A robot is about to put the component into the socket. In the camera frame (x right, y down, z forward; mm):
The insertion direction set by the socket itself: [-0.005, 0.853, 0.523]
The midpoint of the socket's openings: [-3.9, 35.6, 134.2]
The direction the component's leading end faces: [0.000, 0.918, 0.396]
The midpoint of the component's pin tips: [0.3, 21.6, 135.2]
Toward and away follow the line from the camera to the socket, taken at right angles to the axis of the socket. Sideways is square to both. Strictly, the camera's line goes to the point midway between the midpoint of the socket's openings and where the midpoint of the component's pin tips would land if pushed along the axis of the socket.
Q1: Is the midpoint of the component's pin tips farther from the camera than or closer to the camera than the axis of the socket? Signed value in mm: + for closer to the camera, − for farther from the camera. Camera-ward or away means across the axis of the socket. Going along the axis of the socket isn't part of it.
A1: -8.1
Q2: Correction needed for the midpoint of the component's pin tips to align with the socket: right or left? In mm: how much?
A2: 4.3 mm left
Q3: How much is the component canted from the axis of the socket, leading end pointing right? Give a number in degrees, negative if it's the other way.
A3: 0.2
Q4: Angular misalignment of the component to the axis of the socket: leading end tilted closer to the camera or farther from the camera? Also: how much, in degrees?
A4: 8.2 degrees closer
